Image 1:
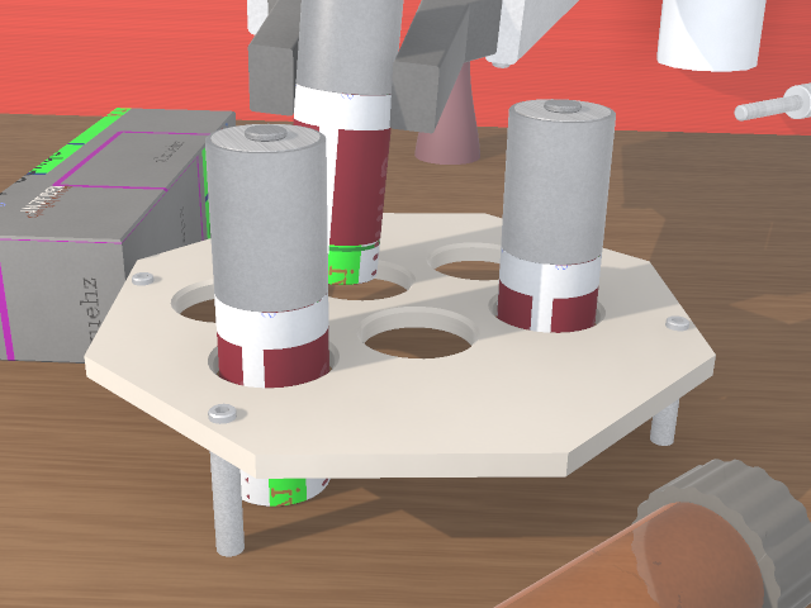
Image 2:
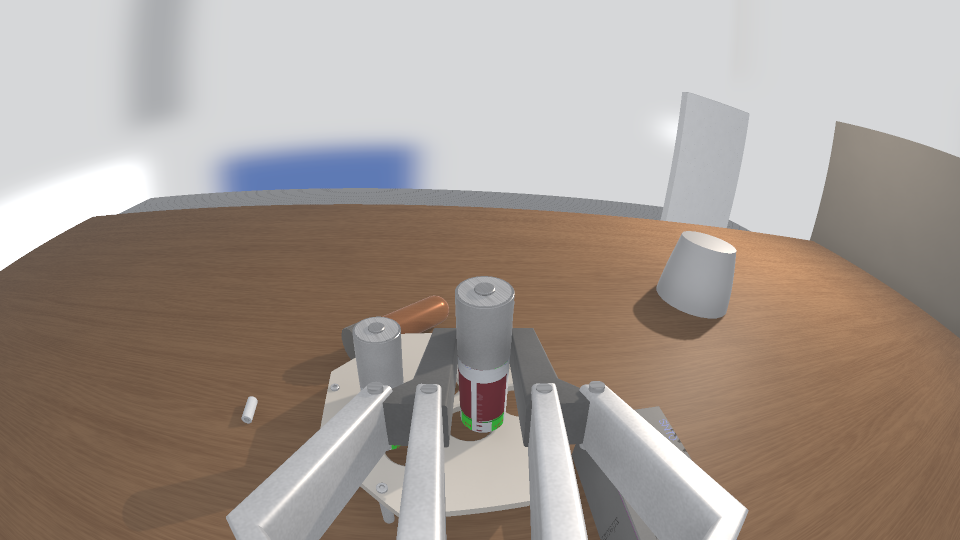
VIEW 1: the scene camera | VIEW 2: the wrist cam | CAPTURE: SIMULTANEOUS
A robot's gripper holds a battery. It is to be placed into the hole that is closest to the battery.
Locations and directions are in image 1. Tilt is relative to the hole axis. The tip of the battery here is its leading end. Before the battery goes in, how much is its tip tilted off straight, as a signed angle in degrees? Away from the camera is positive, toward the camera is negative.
-4°
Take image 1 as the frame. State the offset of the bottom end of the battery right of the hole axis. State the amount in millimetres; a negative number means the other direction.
-7
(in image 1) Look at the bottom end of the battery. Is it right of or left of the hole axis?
Left
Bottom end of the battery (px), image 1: (330, 271)
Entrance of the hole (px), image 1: (360, 278)
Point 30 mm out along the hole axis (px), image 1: (360, 149)
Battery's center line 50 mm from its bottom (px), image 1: (349, 44)
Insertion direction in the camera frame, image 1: [-0.02, 0.92, 0.40]
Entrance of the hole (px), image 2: (468, 421)
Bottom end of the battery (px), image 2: (482, 415)
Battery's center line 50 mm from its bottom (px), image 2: (484, 334)
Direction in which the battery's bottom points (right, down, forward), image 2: [0.00, 0.86, 0.51]
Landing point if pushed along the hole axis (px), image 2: (482, 418)
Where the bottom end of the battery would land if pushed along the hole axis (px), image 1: (330, 280)
